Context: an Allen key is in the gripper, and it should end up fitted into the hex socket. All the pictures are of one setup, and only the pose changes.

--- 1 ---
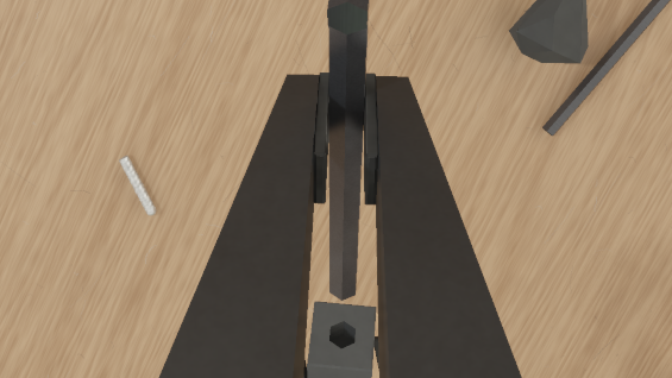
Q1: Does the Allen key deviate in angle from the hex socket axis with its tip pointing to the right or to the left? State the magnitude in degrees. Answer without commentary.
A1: 0°
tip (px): (343, 287)
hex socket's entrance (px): (342, 334)

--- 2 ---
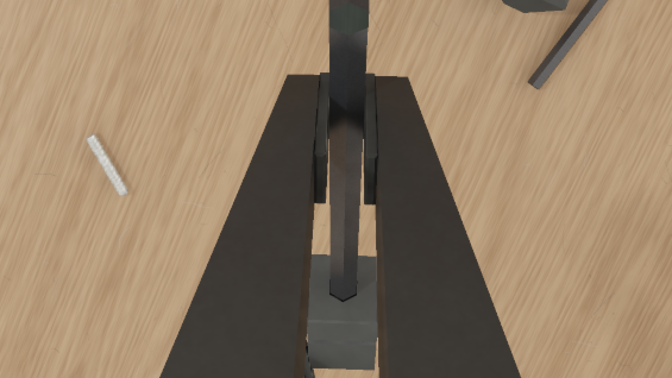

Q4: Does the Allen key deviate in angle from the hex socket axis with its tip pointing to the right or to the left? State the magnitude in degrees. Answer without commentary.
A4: 0°
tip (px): (343, 287)
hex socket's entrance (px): (343, 287)

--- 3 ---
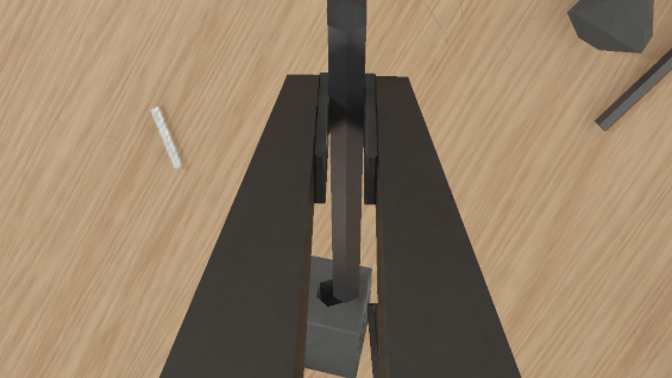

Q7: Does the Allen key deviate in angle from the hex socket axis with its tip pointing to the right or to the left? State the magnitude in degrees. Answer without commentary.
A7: 0°
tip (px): (346, 290)
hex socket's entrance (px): (331, 292)

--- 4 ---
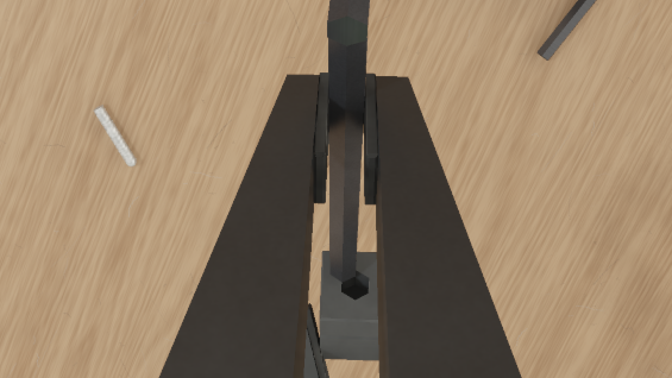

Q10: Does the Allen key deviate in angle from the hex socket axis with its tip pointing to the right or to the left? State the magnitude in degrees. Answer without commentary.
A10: 0°
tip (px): (343, 269)
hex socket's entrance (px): (355, 284)
